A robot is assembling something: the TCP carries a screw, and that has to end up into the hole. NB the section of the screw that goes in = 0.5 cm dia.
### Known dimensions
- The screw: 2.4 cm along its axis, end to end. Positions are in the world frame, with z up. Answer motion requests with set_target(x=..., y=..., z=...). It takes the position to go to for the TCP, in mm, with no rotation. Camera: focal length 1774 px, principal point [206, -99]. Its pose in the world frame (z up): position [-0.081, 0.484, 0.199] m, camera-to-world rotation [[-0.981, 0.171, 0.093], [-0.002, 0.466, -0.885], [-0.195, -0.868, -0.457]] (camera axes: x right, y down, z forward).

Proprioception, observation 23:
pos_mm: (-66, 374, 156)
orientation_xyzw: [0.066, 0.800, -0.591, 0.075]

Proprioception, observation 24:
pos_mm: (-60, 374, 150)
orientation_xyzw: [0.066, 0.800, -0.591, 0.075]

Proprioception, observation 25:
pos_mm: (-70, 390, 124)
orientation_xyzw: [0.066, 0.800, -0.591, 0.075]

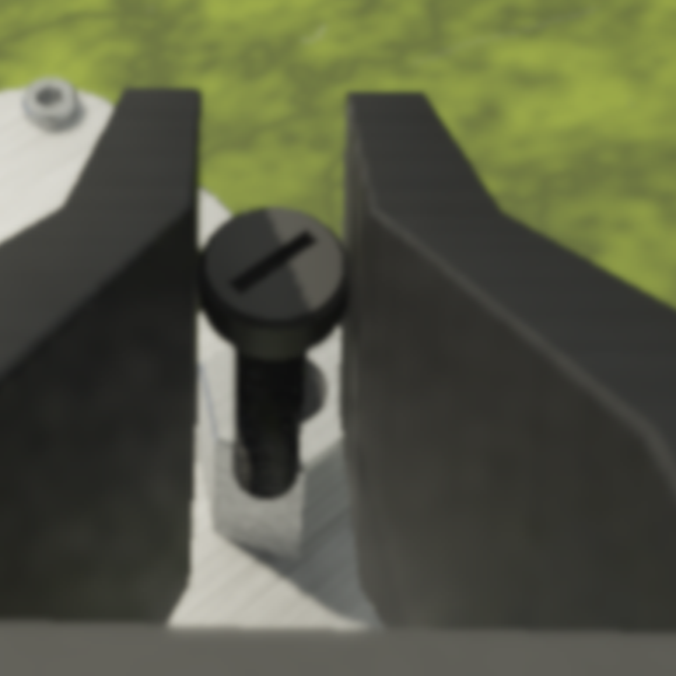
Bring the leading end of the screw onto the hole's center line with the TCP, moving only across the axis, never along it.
set_target(x=-72, y=383, z=125)

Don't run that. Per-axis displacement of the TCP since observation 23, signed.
(-4, 16, -32)

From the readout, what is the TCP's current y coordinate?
390 mm
